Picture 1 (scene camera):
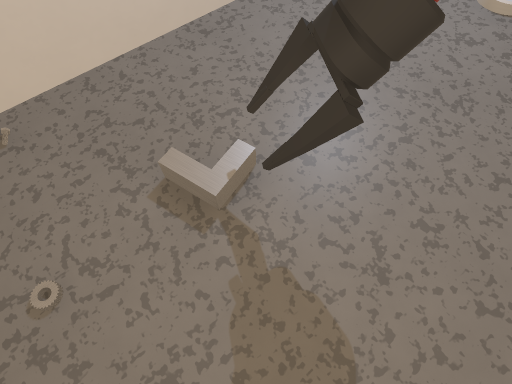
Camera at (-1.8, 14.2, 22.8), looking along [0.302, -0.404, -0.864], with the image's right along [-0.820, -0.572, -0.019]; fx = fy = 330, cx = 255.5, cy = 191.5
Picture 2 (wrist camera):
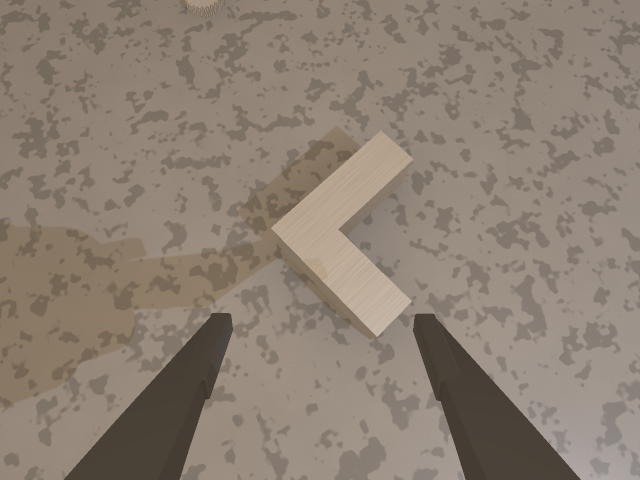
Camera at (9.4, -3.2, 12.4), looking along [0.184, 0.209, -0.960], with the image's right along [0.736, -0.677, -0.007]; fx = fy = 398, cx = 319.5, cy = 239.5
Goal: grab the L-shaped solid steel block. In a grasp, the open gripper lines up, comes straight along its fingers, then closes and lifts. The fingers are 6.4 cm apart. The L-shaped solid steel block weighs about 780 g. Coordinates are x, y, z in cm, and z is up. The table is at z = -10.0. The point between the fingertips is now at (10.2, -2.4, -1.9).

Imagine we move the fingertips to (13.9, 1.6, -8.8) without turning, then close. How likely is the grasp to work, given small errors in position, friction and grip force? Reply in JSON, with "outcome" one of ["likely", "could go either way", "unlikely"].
{"outcome": "could go either way"}
